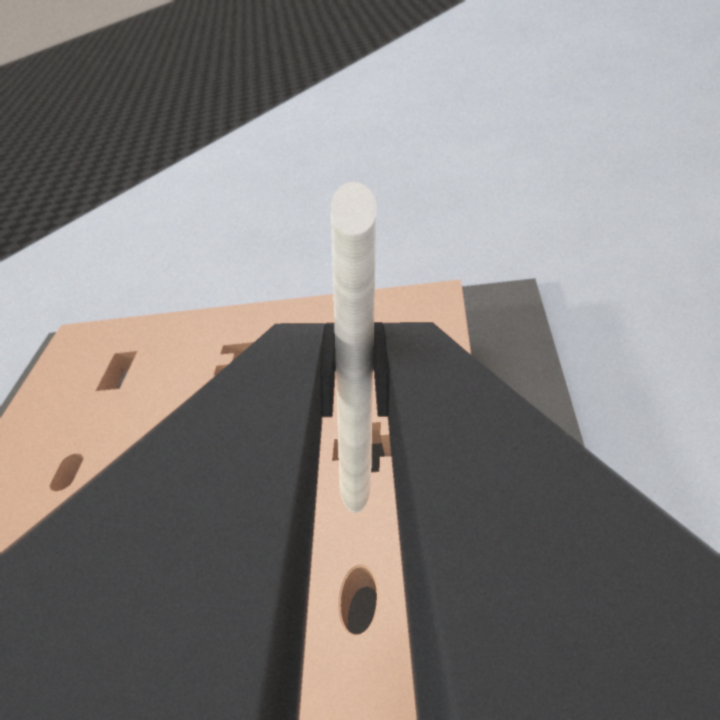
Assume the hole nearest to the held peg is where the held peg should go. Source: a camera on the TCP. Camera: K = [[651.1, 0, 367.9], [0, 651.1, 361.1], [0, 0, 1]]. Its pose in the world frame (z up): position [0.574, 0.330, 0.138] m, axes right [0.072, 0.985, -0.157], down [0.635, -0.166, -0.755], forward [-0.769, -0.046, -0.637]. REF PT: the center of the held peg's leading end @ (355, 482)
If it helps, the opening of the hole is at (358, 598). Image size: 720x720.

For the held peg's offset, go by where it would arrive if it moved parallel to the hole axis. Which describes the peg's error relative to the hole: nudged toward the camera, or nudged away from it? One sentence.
It's nudged away from the camera.
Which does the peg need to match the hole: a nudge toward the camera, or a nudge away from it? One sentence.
It needs a nudge toward the camera.
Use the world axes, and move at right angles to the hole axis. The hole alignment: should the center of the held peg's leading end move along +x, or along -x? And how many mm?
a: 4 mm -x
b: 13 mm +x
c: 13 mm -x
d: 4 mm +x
d
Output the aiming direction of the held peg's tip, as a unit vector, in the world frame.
[-0.05, -0.16, -0.99]
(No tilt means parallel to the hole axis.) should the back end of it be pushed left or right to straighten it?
left
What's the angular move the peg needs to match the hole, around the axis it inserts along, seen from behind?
3 degrees clockwise
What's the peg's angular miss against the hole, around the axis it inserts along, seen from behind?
3 degrees counterclockwise
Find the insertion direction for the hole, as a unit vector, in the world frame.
[0.00, 0.00, -1.00]
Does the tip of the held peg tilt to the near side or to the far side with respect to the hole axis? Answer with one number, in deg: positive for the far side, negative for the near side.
4
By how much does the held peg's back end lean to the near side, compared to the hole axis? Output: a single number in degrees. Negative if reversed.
4
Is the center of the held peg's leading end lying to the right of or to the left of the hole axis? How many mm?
Right, 5 mm
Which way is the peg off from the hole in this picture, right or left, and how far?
Right, 5 mm
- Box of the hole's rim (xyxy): [340, 566, 376, 633]
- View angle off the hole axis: 31°
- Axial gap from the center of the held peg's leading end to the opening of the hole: 28 mm
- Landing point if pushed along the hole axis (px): (379, 574)
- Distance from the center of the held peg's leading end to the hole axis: 6 mm
